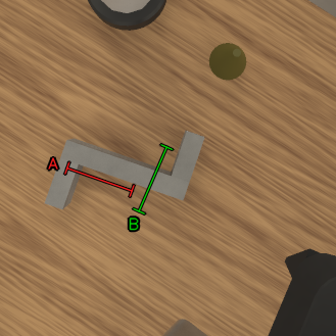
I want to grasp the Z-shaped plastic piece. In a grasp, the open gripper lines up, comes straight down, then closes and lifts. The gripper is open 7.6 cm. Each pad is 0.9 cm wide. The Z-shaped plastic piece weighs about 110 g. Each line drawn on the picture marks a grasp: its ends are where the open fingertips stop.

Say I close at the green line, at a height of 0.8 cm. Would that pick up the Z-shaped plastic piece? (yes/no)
yes
